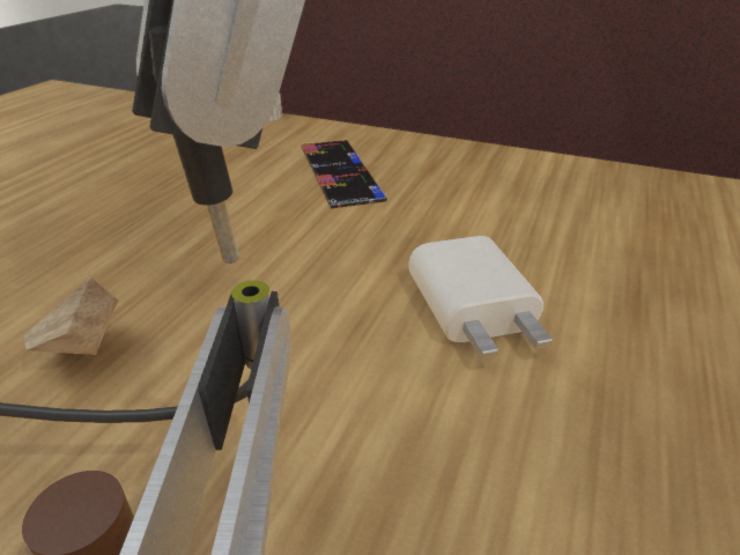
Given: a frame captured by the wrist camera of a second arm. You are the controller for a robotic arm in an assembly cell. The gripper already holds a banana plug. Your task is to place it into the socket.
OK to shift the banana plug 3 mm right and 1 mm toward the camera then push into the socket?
Not yet. Swing the banana plug's back end 5 deg right and 3 deg away from the camera, pivoting on its tip. Then make that move, and slide it straight in.
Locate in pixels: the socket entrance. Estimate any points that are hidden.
(250, 291)
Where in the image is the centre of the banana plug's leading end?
(231, 260)
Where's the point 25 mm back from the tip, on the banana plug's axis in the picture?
(204, 165)
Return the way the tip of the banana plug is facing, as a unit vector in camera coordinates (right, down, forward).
[0.06, 0.77, 0.64]
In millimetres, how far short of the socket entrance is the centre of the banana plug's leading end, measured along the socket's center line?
9 mm
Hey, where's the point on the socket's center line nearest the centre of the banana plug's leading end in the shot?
(245, 260)
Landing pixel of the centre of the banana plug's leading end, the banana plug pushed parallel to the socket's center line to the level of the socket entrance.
(236, 291)
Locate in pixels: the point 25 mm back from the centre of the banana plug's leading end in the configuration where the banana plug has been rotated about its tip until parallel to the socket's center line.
(214, 161)
